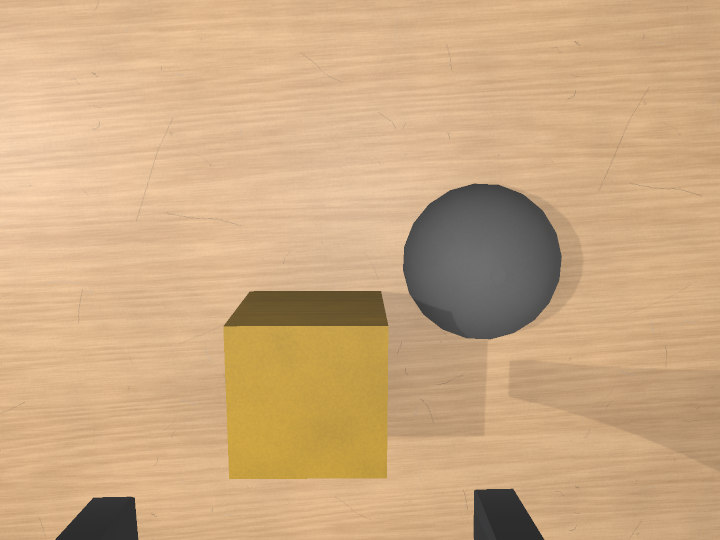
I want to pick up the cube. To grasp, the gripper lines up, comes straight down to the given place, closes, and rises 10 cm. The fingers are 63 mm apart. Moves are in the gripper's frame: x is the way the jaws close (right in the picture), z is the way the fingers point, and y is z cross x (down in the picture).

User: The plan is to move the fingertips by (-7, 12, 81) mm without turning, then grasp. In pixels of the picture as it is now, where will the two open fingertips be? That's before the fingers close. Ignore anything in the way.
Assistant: (205, 409) and (404, 405)

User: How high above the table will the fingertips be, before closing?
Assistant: 45 mm

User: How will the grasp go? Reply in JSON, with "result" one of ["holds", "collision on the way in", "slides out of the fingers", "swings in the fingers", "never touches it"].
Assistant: {"result": "holds"}
